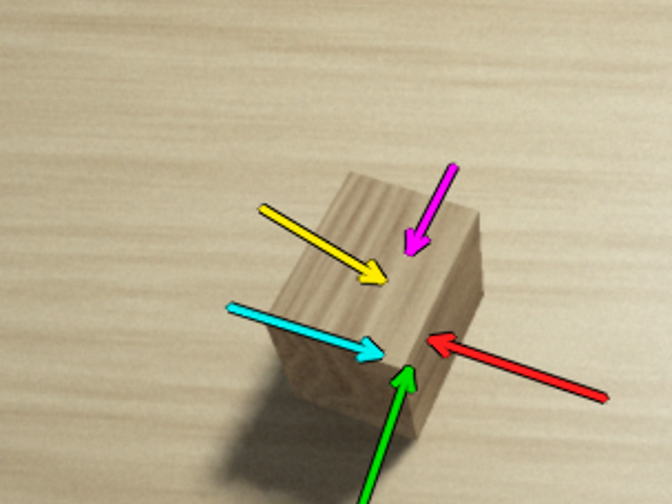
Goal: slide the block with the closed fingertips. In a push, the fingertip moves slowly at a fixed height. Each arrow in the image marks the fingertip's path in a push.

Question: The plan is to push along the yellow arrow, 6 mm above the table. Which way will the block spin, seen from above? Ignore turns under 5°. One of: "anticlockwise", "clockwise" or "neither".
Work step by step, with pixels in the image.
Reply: The push goes from (262, 208) to (381, 280).
In the image, it goes mostly right.
The center of mass is at (383, 307). Projected to the push's height, it's at (388, 328).
The push's line passes above the center of mass.
Pushing right, above the center of mass, turns it clockwise.
Answer: clockwise
